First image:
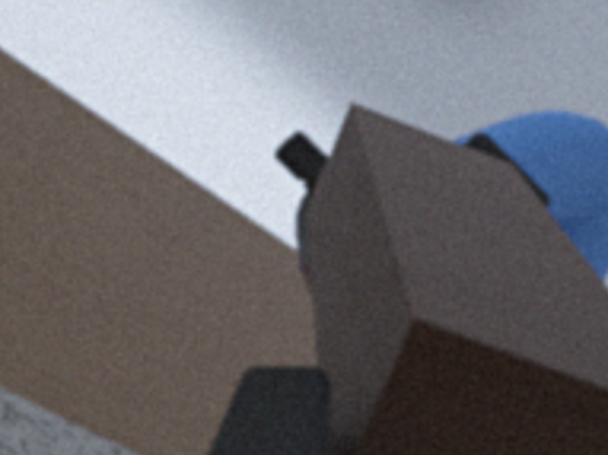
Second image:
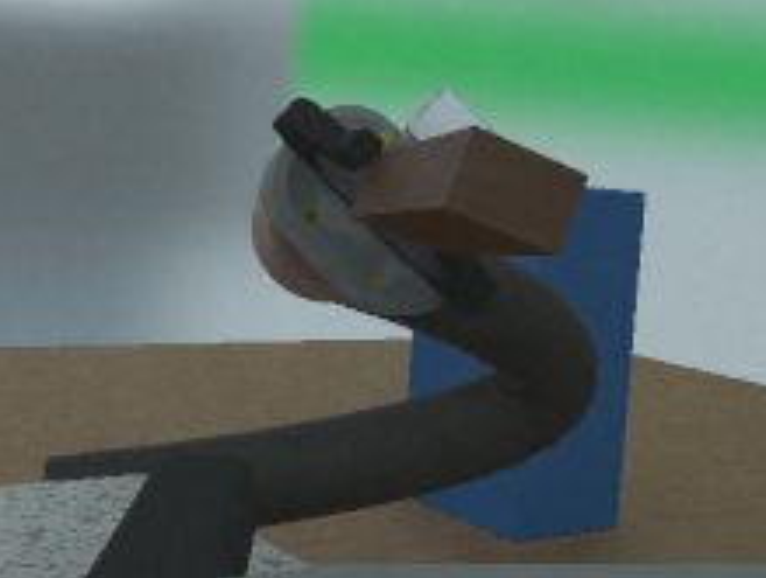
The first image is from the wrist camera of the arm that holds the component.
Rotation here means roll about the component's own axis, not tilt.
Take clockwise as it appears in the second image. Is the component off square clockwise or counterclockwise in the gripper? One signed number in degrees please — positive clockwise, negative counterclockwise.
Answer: -22.3

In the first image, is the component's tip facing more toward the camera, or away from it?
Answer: away

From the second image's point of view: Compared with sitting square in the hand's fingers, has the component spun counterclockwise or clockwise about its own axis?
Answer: counterclockwise

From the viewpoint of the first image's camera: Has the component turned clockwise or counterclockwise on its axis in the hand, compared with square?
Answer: clockwise
